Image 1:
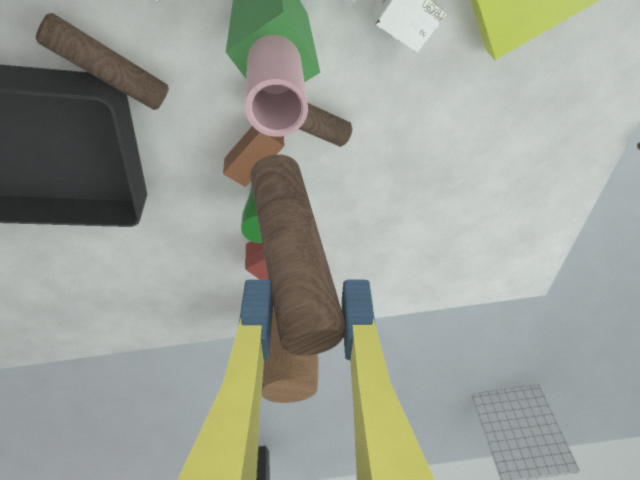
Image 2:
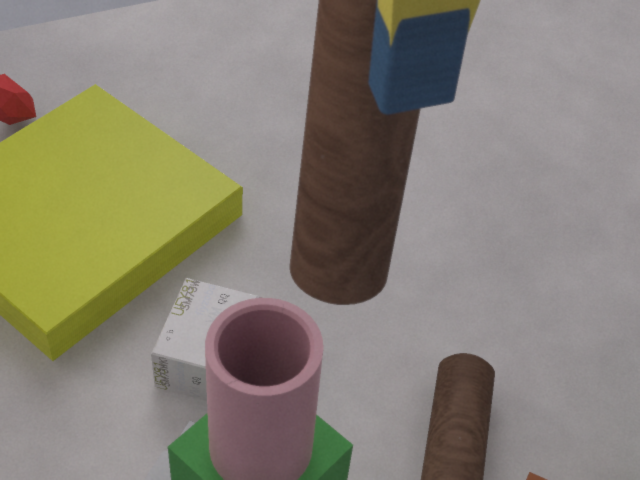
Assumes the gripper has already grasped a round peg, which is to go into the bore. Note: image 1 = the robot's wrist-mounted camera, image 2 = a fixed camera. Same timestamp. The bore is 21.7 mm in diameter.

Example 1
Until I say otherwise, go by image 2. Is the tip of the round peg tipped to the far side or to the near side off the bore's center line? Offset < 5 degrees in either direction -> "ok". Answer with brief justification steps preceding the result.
If it were straight, the round peg would be seen about 39° from end-on
It's seen about 47° from end-on
Its tail end leans 47 - 39 = 8° to the far side, so its tip points to the near side
So: near side

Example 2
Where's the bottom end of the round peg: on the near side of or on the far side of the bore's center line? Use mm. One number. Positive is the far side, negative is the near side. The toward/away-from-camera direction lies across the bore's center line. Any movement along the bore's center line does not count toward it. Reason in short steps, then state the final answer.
Image 2: tip at (337, 276), bore at (264, 344)
Image 1: tip at (274, 171), bore at (276, 109)
Let g be the gap along the axis, d the offset away from image 2's camera, and s the offset to the right in image 2
s ≈ 15.3 mm
In image 2 it looks 15.2 mm out along the axis: 0.57 g + 0.82 d - 0.05 s = 15.2
In image 1 it looks -2.2 mm across the axis (right is positive): 0.95 d - 0.31 s = -2.2
Solving: g = 24.2 mm, d = 2.7 mm
So: 2.7

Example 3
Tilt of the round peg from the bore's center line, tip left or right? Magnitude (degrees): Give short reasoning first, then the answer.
Tip at (337, 276)
50 mm back along its center line: (367, 81)
If it were straight, that would be at (357, 105)
The difference has a component of 9.2 px right
At about 5.43 px/mm, that's 9.2 / 5.43 = 1.7 mm
Its tail end leans asin(1.7 / 50) = 2° that way, so its tip points left
So: 2 degrees left
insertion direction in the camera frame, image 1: [-0.10, -0.73, 0.68]
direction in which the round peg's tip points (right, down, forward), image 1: [-0.22, -0.77, 0.60]
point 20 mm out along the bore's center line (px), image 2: (266, 292)
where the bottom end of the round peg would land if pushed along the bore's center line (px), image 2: (330, 340)
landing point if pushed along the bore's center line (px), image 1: (273, 139)
